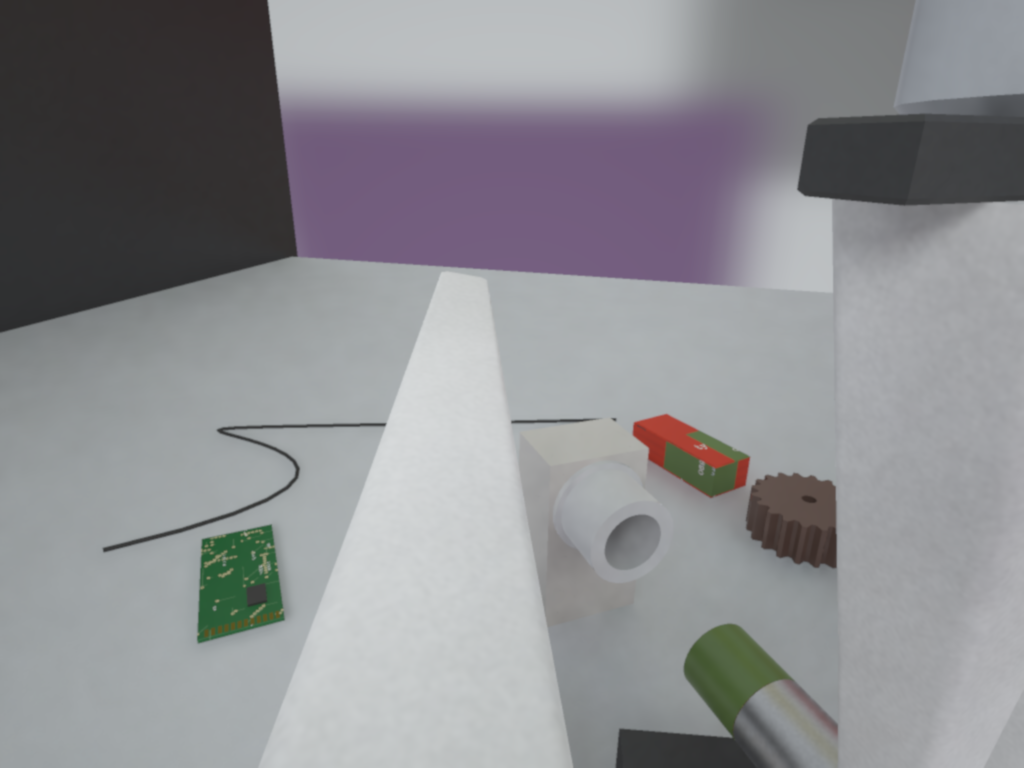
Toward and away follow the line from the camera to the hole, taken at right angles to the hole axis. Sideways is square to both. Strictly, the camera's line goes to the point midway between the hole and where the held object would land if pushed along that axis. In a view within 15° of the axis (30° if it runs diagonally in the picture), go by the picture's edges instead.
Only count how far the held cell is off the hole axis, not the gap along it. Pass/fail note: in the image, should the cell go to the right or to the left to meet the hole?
To the right

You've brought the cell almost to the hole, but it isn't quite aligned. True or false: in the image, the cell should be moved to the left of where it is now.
False

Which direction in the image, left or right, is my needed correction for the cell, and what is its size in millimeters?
Right, 4 mm

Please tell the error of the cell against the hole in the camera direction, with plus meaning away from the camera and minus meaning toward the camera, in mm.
+5 mm
